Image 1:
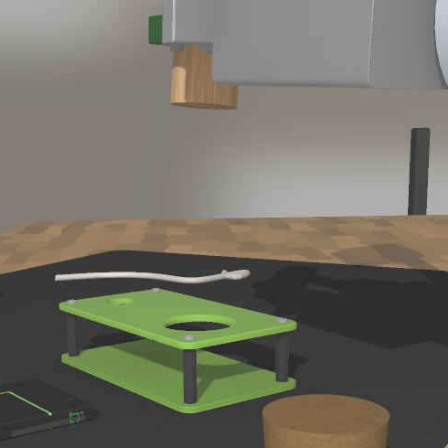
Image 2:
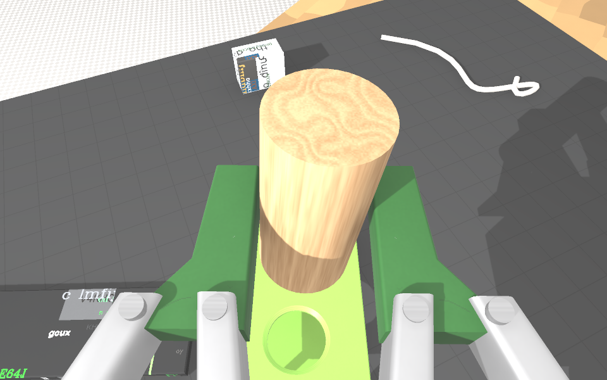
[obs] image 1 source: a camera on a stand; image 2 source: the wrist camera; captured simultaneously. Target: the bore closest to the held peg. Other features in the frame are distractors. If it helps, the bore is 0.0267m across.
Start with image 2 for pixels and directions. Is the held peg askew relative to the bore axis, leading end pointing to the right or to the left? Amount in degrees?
6 degrees left
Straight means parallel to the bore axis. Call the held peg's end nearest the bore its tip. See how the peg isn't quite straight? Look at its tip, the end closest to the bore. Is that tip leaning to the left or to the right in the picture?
Left
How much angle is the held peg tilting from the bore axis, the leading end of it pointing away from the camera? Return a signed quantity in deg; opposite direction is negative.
0
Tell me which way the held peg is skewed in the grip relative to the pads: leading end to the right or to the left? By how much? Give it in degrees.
6 degrees left
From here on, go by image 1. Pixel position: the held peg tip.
(203, 106)
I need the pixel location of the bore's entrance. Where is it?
(197, 322)
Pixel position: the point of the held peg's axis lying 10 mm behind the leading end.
(205, 78)
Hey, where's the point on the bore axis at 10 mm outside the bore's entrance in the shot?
(197, 297)
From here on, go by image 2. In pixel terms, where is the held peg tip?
(304, 251)
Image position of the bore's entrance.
(296, 338)
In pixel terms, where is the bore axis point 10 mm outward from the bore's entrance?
(295, 331)
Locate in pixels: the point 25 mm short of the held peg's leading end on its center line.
(313, 201)
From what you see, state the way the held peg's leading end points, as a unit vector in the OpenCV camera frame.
[-0.09, 0.59, 0.80]
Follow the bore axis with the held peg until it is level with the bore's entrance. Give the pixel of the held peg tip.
(305, 337)
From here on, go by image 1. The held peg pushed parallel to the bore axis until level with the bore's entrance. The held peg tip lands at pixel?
(206, 320)
